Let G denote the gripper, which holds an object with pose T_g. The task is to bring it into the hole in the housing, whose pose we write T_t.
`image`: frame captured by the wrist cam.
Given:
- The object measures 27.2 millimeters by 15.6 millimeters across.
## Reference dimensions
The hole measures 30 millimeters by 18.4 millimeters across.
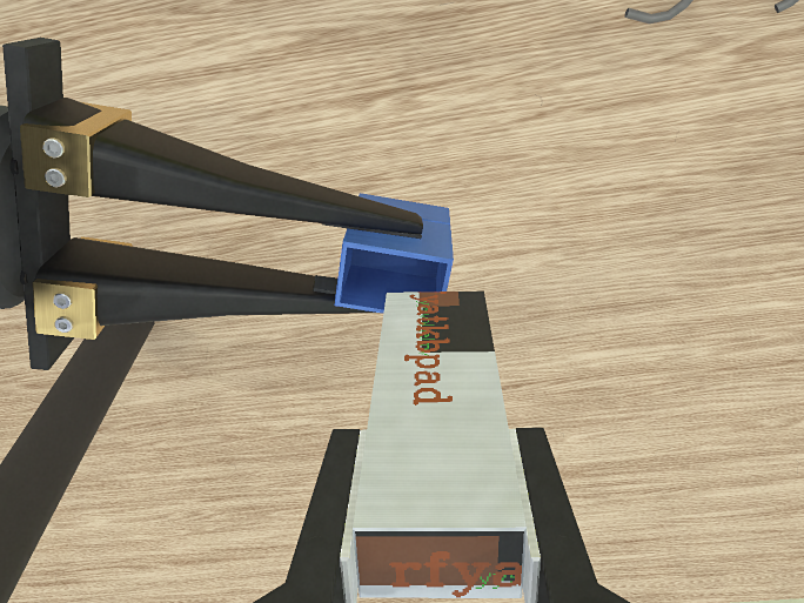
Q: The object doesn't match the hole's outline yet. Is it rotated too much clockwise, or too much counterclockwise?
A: It's rotated too much counterclockwise.
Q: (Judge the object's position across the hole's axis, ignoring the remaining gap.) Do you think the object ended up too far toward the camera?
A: No
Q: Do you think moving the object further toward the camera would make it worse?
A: No
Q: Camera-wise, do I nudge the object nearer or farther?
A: nearer
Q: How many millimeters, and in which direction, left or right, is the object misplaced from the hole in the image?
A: 13.0 mm, right
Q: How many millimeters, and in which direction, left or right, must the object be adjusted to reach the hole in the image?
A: 13.0 mm, left
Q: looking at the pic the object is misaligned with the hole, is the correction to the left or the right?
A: to the left
